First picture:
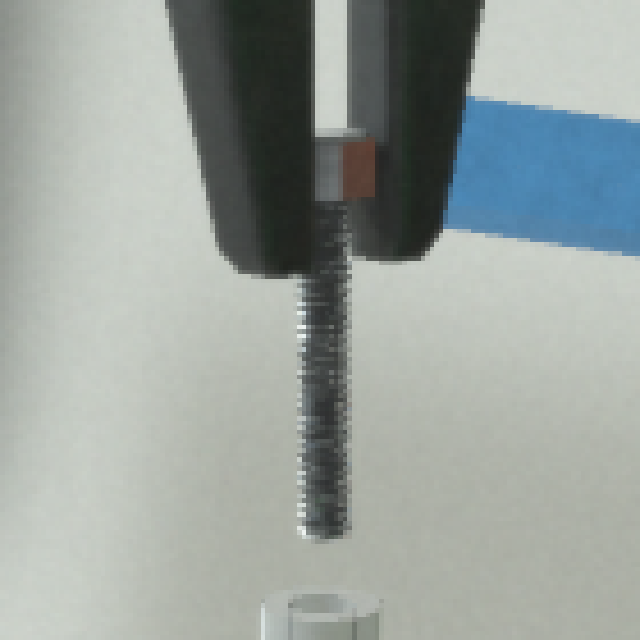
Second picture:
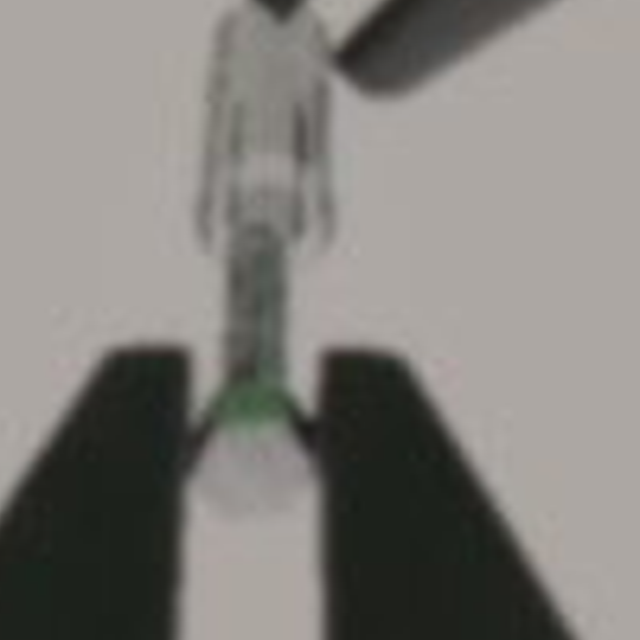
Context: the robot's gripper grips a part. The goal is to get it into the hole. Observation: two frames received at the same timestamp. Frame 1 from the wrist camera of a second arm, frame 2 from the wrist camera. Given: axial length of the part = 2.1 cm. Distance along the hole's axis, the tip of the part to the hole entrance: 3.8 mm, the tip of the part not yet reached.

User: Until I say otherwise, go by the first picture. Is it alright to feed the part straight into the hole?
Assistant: Yes. It's lined up and straight, so push it straight in.
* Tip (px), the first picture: (325, 534)
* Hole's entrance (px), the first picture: (321, 603)
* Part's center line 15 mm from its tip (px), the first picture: (323, 249)
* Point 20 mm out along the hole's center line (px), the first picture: (322, 226)
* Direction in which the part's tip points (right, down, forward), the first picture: [0.01, 0.91, 0.41]
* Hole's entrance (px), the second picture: (265, 219)
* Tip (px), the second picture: (257, 253)
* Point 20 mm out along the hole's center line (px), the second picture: (259, 415)
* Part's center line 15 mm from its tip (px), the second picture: (255, 404)
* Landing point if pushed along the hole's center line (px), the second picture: (259, 220)
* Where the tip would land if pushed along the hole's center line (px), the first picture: (324, 602)
